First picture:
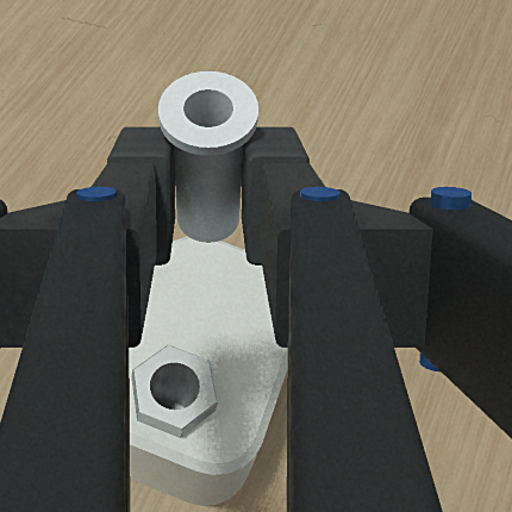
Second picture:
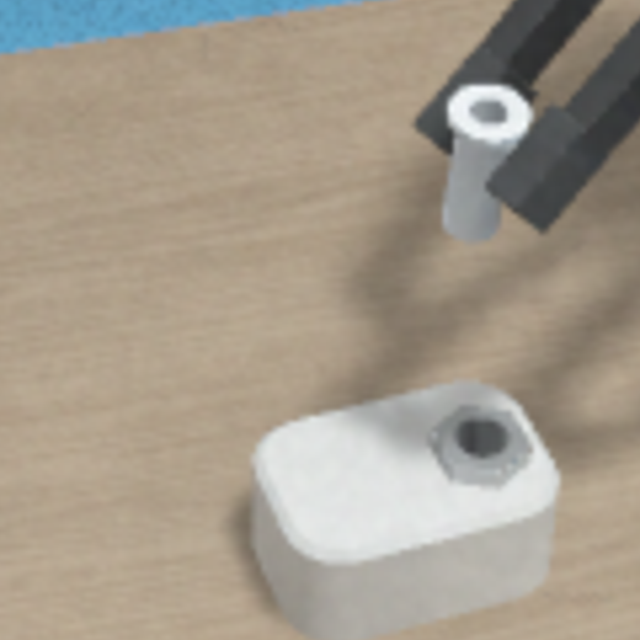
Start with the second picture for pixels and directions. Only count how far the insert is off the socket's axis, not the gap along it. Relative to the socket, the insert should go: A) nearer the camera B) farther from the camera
B

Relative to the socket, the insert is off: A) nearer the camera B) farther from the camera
A

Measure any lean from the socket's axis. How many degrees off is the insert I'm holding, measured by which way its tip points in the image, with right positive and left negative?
-4°

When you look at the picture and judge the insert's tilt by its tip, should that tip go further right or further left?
The tip should go further right.

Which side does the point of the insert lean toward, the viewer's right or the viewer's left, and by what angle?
The viewer's left, 4°

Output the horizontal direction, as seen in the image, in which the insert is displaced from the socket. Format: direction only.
left

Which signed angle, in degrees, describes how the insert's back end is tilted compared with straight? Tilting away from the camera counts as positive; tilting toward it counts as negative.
-4°

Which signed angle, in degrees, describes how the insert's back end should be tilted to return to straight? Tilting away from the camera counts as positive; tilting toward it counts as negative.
+4°

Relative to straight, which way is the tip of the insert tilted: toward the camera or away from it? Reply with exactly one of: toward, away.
away
